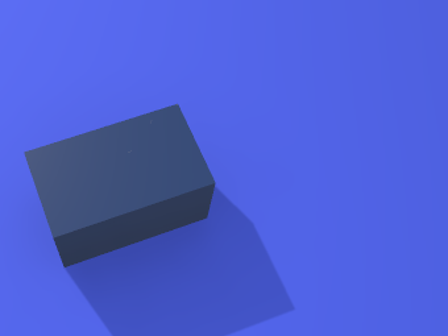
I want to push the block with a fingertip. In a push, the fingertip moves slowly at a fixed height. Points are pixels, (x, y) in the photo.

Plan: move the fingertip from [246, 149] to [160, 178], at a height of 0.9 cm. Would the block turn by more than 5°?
No.
